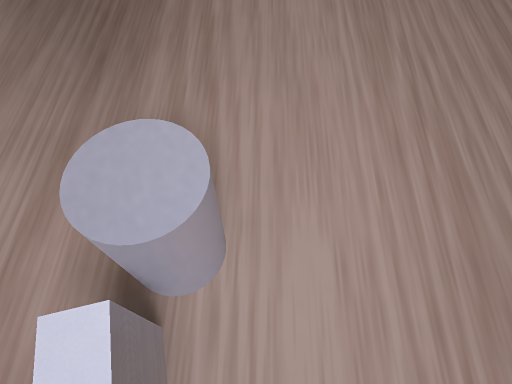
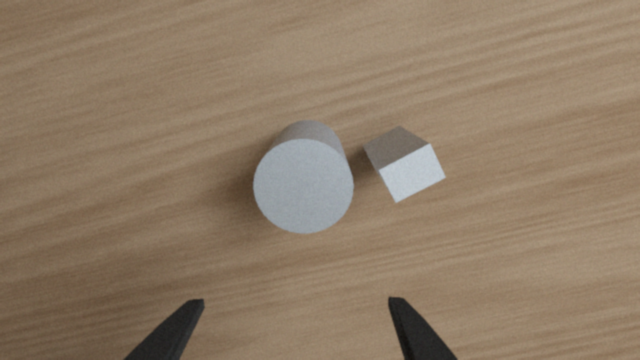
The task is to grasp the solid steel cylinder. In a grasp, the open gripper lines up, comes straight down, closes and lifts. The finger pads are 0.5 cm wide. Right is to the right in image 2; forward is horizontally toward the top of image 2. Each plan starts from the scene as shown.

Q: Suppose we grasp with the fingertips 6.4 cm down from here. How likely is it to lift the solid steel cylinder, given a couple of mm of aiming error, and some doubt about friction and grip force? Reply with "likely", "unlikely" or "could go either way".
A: unlikely

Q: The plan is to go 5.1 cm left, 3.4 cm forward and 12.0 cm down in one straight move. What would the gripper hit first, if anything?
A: The solid steel cylinder

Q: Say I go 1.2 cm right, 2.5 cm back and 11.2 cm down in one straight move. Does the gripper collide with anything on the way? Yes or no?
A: No

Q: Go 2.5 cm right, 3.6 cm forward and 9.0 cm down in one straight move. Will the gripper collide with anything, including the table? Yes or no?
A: Yes

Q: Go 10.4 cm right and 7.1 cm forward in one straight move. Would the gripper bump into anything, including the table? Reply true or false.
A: false

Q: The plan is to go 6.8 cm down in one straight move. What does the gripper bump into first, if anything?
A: Nothing
